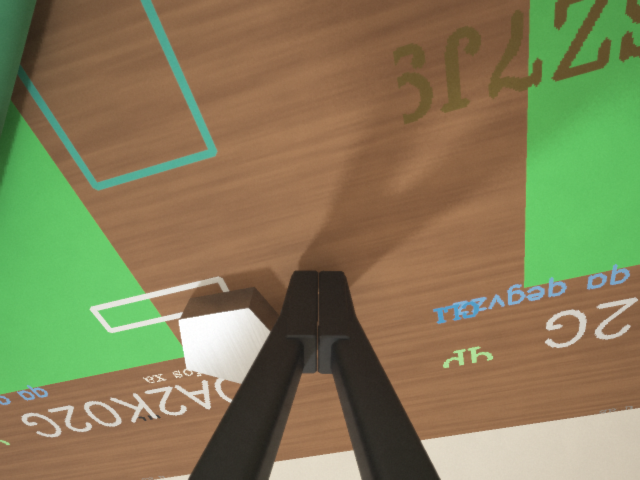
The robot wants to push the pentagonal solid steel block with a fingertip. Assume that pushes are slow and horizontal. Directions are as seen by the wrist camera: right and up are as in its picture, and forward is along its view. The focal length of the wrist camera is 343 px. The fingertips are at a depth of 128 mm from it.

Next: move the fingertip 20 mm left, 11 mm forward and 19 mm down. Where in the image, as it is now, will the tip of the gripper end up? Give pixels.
(269, 329)

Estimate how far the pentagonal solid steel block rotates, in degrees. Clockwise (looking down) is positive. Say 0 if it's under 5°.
16
